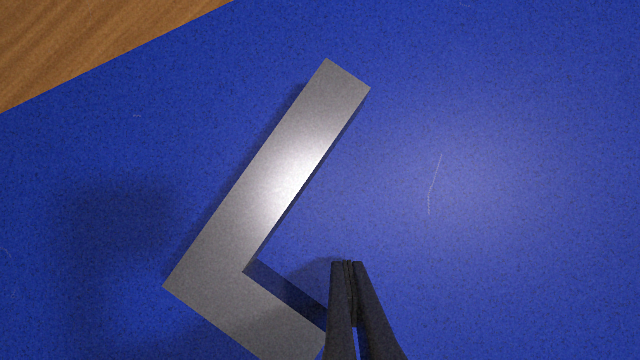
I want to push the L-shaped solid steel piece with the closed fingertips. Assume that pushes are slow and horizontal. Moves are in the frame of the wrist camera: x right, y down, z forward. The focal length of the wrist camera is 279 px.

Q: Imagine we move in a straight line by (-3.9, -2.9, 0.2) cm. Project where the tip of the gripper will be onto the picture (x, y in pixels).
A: (251, 200)

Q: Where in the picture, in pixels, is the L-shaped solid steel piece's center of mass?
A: (274, 220)

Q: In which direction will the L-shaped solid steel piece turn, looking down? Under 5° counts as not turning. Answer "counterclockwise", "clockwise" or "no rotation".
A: no rotation
